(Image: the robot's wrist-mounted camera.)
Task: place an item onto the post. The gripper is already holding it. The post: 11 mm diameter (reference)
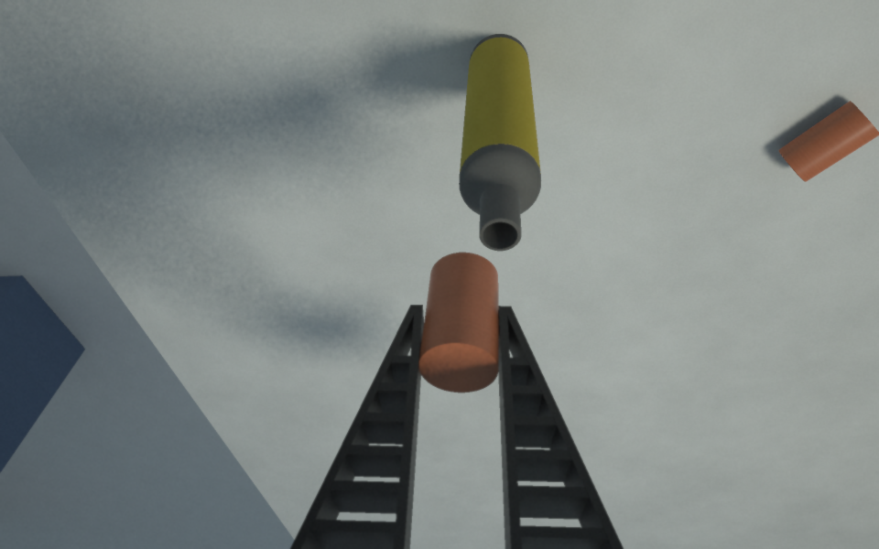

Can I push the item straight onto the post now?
No. Move the item 9 mm to the right and 6 mm toward the viewer. Then guide it straight on.
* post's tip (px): (500, 235)
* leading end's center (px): (464, 277)
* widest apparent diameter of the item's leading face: 68 px
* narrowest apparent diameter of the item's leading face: 49 px
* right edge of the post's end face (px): (521, 236)
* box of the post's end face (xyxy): [479, 218, 521, 251]
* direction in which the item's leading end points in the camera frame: [0.08, -0.68, 0.73]
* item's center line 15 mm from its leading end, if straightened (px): (461, 320)
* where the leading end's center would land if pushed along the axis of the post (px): (465, 253)
